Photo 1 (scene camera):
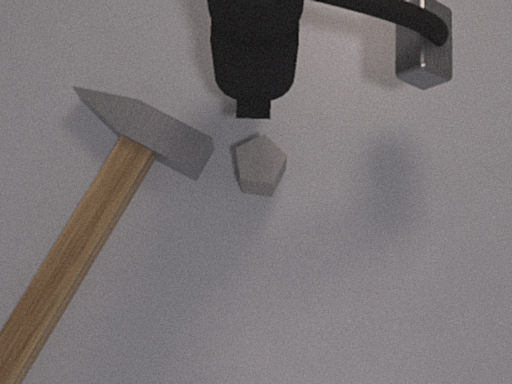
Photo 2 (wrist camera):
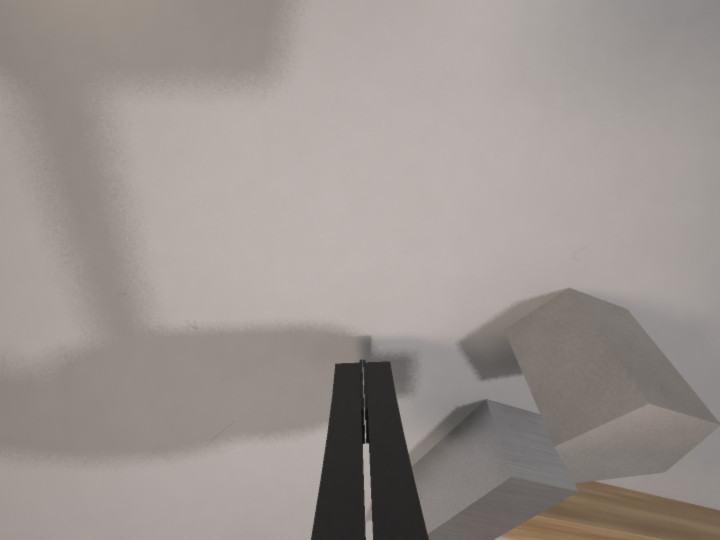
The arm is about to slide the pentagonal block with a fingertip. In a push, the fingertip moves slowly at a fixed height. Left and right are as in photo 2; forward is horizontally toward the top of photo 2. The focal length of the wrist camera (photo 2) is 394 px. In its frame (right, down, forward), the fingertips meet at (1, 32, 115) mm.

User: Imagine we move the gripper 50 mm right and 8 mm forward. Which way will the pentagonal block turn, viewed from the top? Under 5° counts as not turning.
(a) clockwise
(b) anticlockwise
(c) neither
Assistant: a

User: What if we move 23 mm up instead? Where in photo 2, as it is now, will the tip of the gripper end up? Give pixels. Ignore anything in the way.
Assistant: (366, 455)
